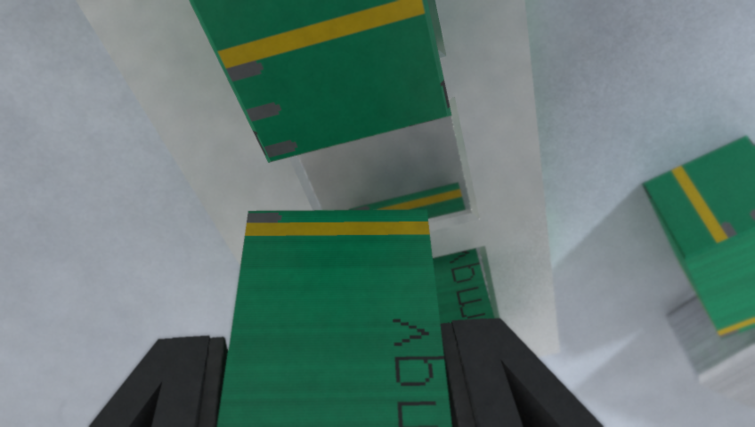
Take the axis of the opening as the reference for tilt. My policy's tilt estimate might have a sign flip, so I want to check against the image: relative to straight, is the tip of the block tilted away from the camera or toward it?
The tip is tilted toward the camera.
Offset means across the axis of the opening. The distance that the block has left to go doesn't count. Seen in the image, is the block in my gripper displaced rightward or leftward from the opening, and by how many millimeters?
Leftward, 7 mm
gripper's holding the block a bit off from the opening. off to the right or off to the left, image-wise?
to the left
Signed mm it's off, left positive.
7 mm
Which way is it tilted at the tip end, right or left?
right
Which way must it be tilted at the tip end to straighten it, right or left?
left
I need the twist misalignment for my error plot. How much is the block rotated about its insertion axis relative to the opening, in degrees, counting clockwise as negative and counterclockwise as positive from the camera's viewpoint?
-15°
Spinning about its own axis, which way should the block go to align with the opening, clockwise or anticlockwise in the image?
It should go anticlockwise.
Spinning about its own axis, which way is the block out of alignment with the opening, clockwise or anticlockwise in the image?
It's out clockwise.
